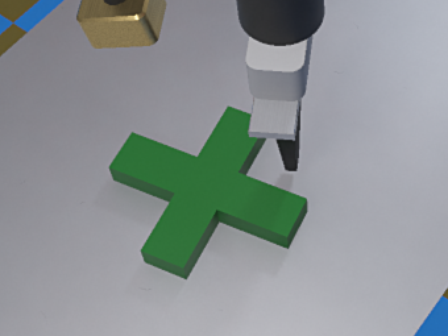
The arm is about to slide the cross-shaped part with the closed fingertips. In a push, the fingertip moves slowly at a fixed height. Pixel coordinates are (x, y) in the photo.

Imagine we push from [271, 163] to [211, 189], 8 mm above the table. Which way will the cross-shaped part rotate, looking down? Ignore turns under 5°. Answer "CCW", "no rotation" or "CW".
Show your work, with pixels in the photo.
In the photo, it goes mostly left.
The center of mass is at [208, 189].
The push's line passes through the center of mass.
Pushing left, through the center of mass, slides it with almost no turn.
Answer: no rotation
